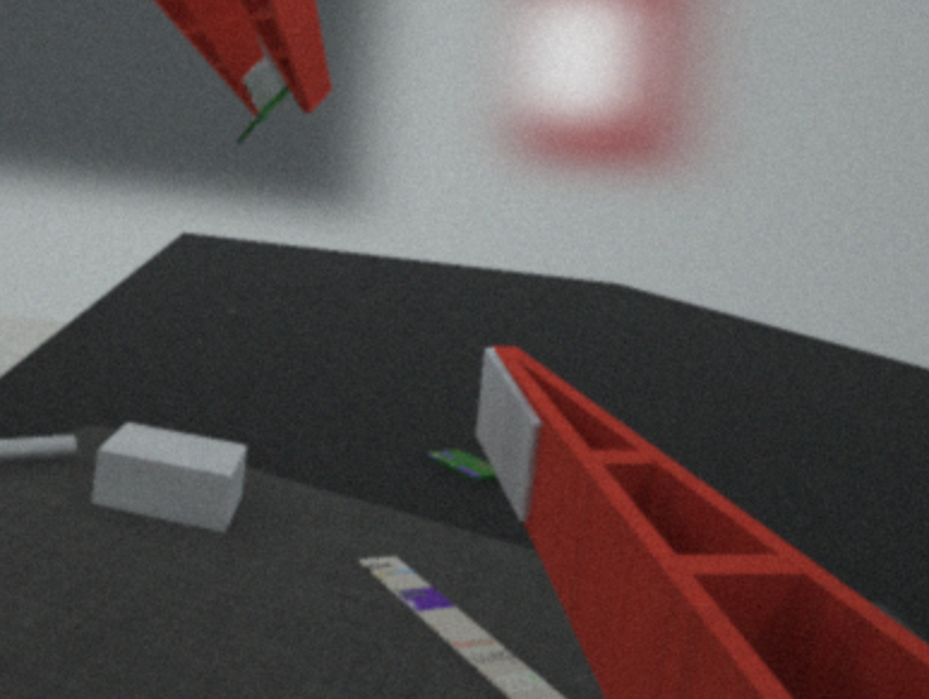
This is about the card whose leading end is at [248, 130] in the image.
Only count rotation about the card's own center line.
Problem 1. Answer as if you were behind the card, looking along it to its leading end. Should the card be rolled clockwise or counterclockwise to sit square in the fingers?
Counterclockwise
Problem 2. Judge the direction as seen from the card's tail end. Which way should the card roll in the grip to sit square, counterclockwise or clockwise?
Counterclockwise
